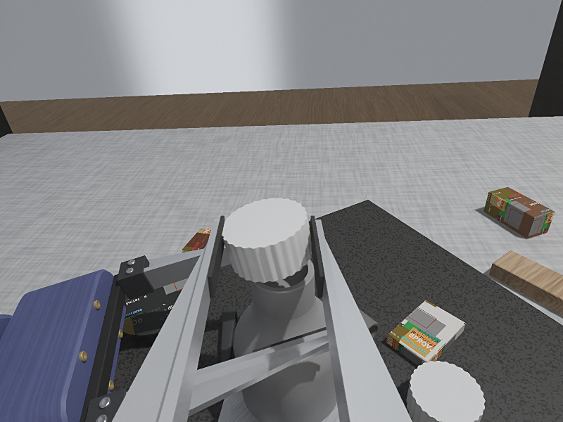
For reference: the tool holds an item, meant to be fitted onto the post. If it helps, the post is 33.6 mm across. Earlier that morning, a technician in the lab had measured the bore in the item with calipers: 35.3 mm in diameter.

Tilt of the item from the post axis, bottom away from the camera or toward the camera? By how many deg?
Toward, 1°
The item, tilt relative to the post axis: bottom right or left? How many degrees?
Right, 7°
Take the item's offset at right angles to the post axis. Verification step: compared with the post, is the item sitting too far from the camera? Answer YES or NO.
NO
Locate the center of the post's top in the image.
(281, 269)
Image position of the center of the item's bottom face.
(272, 253)
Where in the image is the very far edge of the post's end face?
(279, 250)
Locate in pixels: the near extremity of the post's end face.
(284, 291)
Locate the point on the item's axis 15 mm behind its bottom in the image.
(265, 228)
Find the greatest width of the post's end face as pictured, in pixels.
62 px
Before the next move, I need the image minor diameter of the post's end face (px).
41 px
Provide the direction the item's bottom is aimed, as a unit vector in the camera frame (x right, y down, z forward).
[0.19, 0.83, 0.52]
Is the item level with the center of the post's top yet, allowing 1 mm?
No
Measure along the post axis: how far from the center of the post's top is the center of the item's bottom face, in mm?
13.0 mm
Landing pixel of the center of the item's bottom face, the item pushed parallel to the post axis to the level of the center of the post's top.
(274, 273)
